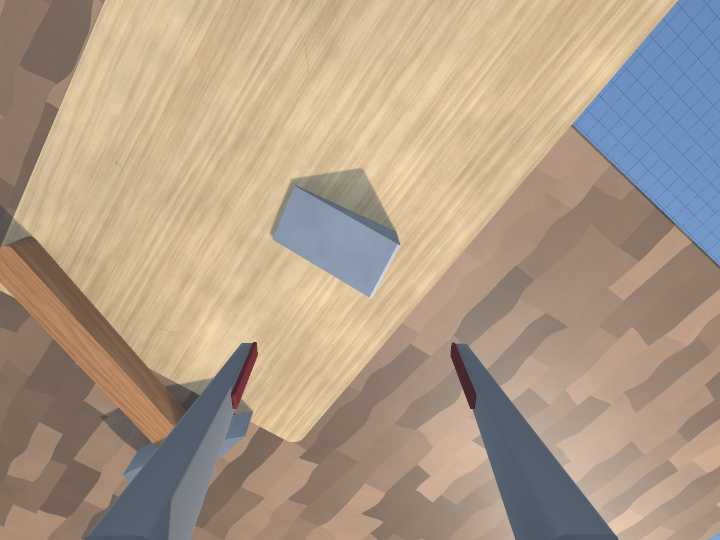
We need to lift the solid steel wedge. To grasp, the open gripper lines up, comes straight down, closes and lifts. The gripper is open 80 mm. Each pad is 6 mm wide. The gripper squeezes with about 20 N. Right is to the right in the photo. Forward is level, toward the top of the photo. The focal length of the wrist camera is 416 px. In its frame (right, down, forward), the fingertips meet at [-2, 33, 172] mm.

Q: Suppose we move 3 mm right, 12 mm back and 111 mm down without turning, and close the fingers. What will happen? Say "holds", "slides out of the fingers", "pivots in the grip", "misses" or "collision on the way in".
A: slides out of the fingers
